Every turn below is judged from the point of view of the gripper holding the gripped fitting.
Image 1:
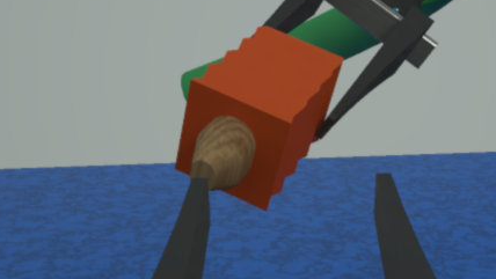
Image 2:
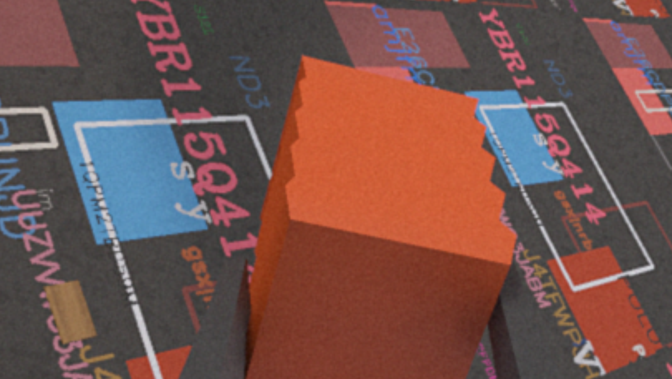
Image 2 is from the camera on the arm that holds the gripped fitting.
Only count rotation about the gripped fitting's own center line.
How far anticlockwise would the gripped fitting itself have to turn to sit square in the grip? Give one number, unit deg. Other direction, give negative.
+16
